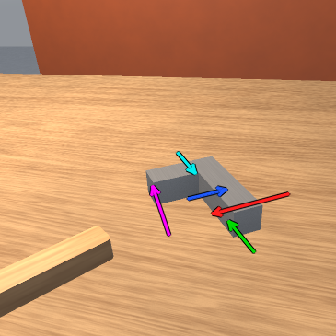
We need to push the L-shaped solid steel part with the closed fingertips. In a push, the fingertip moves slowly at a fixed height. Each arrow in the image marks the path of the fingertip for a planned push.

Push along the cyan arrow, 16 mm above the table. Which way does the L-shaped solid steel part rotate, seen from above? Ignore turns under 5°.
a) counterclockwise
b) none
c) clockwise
b
